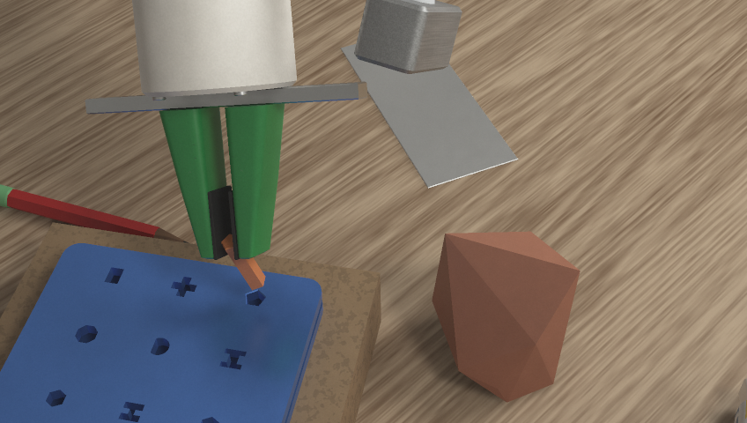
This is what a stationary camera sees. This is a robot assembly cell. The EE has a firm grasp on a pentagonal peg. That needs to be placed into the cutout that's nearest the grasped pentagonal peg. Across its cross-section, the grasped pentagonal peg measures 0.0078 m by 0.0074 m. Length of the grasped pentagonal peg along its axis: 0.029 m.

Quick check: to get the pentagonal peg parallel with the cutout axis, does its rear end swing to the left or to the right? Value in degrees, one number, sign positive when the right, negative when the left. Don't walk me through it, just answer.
+16
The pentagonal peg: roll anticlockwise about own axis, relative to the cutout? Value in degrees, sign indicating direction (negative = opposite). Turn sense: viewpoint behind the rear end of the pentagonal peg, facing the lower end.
+22
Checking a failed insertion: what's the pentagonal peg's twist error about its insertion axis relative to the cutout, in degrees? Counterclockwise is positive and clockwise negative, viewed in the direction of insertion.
22°
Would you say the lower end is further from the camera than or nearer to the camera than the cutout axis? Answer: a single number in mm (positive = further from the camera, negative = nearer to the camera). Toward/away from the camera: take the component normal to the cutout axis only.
-2.1
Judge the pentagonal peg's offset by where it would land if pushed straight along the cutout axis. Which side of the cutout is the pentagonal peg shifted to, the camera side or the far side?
The camera side, 2.1 mm.
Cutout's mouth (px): (254, 298)
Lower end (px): (257, 282)
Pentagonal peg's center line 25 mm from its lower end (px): (233, 246)
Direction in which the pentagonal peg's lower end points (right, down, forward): [0.29, 0.61, 0.74]
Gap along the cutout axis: 12.3 mm
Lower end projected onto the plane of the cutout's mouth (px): (260, 301)
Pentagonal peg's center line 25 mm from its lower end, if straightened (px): (251, 242)
